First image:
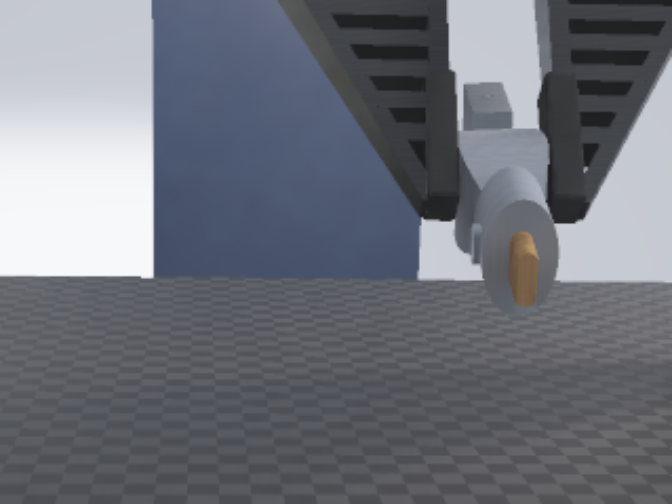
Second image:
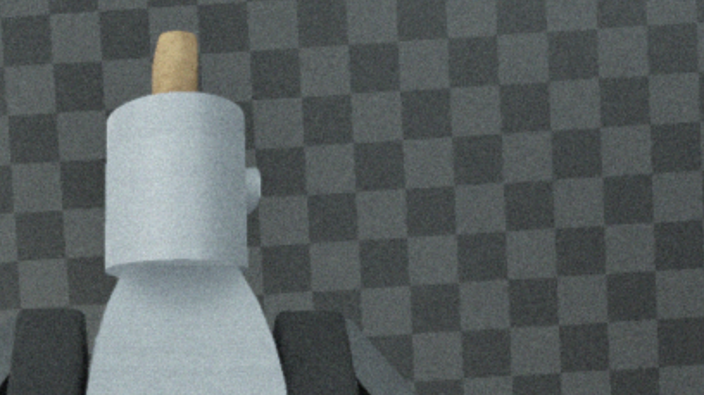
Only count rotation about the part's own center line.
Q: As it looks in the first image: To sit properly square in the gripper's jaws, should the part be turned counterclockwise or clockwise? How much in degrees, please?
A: 4 degrees clockwise
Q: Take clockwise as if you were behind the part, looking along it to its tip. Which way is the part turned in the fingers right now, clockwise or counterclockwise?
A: clockwise
